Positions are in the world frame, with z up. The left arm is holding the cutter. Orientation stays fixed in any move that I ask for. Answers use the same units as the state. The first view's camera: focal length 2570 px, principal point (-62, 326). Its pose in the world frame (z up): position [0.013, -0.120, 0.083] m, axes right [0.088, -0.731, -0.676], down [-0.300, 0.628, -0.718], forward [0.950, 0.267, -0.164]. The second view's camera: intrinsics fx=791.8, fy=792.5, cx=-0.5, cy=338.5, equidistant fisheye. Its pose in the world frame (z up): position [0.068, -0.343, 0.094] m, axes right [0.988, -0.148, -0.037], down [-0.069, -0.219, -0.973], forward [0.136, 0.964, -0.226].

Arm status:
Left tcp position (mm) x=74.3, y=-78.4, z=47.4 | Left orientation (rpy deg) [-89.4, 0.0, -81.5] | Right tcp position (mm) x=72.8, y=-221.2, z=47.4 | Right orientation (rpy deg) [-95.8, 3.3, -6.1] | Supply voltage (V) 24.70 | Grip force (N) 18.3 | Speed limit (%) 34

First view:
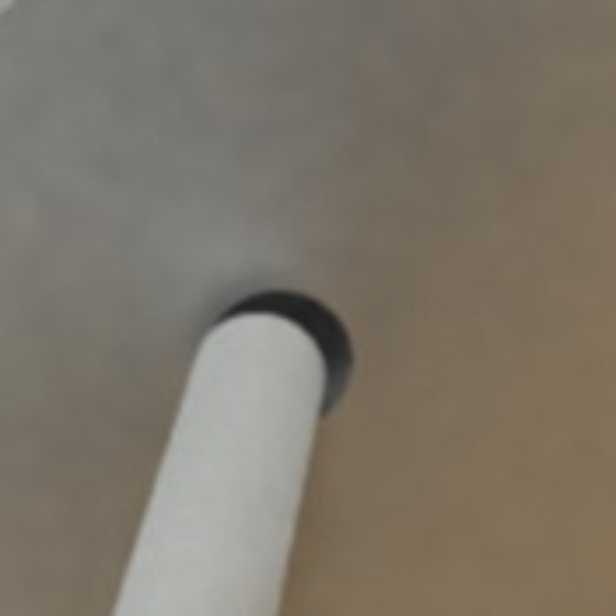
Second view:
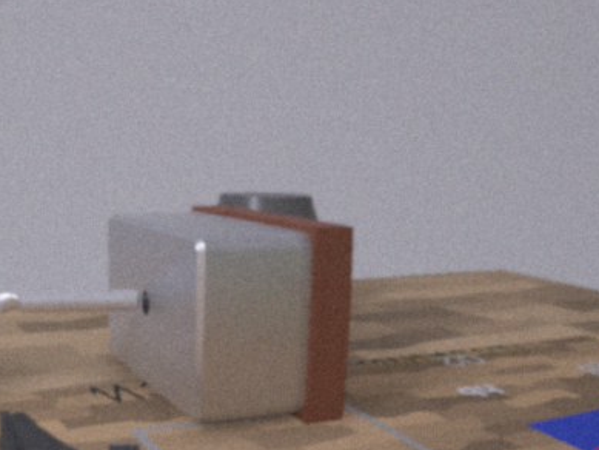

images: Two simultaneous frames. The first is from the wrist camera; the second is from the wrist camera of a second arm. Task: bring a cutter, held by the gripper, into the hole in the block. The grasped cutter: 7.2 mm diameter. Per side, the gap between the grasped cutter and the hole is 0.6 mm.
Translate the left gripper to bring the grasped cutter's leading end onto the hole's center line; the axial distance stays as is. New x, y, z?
x=74.3, y=-79.0, z=46.4
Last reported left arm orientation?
[-89.4, 0.0, -81.5]
